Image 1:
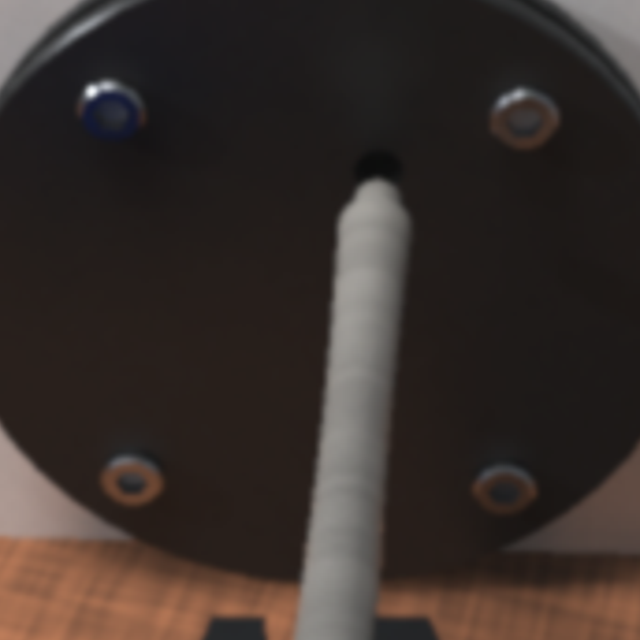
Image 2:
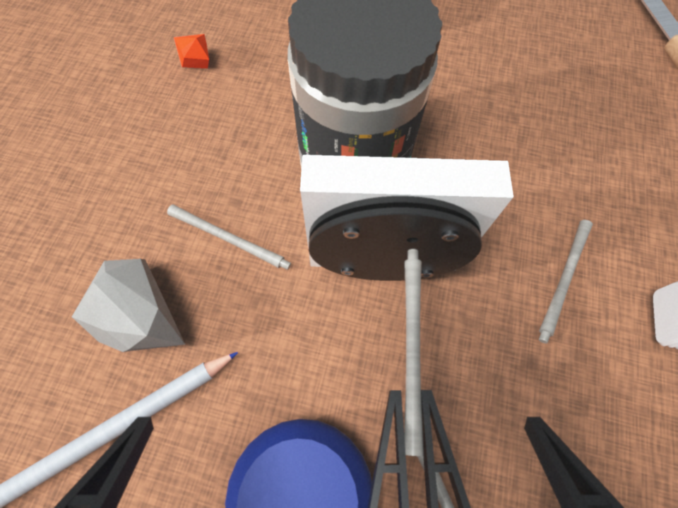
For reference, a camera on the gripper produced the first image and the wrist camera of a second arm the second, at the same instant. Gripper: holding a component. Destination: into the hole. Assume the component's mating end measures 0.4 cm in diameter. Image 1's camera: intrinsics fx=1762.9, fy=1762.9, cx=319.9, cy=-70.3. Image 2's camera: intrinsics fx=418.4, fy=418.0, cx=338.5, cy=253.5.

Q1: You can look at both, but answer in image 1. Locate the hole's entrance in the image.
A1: (378, 171)

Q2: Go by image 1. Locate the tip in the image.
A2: (378, 199)

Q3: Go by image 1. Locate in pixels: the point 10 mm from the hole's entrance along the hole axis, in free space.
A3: (377, 233)

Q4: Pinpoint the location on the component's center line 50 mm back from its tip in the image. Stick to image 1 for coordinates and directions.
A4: (337, 616)

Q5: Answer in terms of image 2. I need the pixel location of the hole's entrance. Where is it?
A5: (412, 240)

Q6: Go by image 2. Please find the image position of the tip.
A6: (413, 251)

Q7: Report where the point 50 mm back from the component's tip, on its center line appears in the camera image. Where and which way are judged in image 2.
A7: (413, 385)

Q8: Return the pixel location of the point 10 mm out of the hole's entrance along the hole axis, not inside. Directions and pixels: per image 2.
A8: (413, 263)

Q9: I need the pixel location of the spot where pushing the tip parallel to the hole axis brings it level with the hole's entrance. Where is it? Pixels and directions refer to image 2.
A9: (412, 239)

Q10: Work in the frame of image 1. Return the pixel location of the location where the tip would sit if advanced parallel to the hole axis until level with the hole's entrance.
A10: (378, 170)

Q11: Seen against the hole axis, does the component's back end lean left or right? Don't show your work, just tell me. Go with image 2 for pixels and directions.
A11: left

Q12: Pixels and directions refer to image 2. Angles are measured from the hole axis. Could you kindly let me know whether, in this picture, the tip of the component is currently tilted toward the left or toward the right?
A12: The tip is tilted toward the right.

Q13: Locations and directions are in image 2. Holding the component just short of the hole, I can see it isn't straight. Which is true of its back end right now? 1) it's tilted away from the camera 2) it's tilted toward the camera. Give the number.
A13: 2

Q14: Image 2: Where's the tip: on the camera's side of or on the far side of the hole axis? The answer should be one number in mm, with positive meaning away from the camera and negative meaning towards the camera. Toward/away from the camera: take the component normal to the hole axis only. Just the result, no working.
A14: 0

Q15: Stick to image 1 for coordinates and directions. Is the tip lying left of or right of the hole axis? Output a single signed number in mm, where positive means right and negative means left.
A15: 0

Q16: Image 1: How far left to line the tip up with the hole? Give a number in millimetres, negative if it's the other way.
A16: 0

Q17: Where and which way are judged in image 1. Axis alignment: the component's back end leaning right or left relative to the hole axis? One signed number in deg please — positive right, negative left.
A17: -3

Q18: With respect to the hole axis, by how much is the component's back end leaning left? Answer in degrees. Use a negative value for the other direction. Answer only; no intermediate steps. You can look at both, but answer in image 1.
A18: 3
